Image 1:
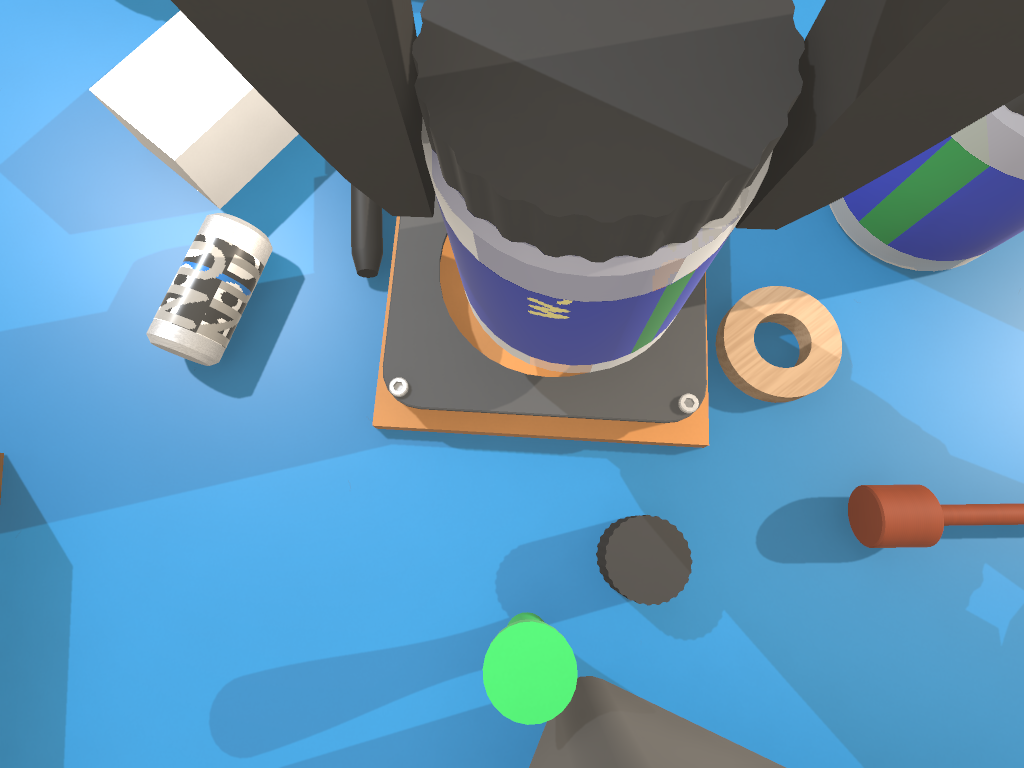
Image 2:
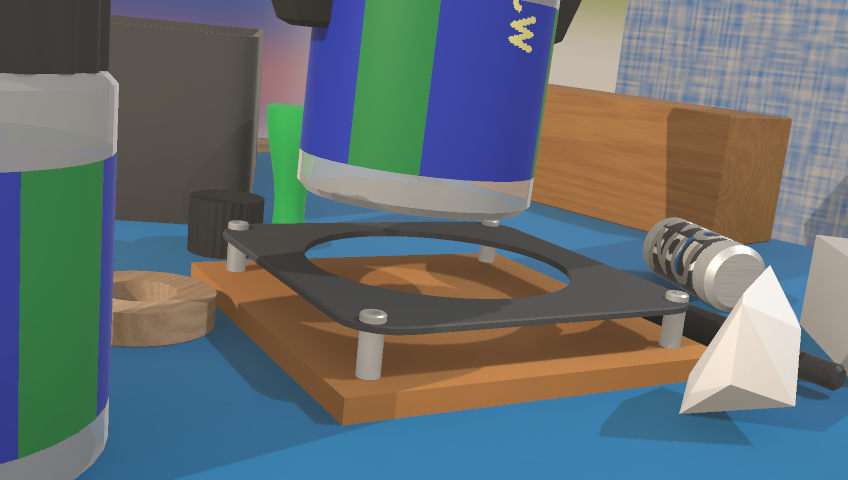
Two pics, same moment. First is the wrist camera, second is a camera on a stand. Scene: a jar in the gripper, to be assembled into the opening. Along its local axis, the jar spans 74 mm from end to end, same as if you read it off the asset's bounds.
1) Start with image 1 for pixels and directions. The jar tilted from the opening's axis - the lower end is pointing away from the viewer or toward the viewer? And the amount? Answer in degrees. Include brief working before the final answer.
If it were straight, the jar would be seen about 26° from end-on
It's seen about 25° from end-on
Its top leans 26 - 25 = 1° toward the viewer, so its lower end points away from the viewer
=> Away, 1 deg
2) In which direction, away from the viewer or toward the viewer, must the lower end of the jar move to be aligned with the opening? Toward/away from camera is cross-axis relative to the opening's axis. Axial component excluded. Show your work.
Image 1: lower end at [573, 268], opening at [552, 266]
Image 2: lower end at [412, 196], opening at [437, 260]
Let g be the gap along the axis, d the offset away from image 1's camera, and s the offset to the right in image 1
s ≈ 5.7 mm
In image 1 it looks 0.2 mm out along the axis: 0.43 g + 0.9 d - 0.03 s = 0.2
In image 2 it looks 15.3 mm out along the axis: 0.97 g - 0.21 d - 0.1 s = 15.3
Solving: g = 14.9 mm, d = -6.7 mm
=> Away
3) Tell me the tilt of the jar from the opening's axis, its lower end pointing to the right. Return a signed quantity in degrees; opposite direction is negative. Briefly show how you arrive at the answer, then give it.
Lower end at [573, 268]
50 mm back along its center line: [590, 151]
If it were straight, that would be at [598, 151]
The difference has a component of 8.3 px to the left
At about 5.45 px/mm, that's 8.3 / 5.45 = 1.5 mm
Its top leans asin(1.5 / 50) = 2° that way, so its lower end points to the right
=> +2
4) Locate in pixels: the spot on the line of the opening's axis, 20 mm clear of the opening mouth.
[557, 233]
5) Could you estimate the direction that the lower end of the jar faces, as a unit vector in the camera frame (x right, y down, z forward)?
[0.04, 0.23, 0.97]
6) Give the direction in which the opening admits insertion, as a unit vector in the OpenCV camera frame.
[0.01, 0.24, 0.97]
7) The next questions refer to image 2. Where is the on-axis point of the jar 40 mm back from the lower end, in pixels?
[432, 36]
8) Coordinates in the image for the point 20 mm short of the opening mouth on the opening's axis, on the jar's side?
[446, 182]
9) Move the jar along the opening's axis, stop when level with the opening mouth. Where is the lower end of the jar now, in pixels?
[407, 253]
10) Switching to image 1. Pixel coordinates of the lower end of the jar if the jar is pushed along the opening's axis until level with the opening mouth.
[568, 290]
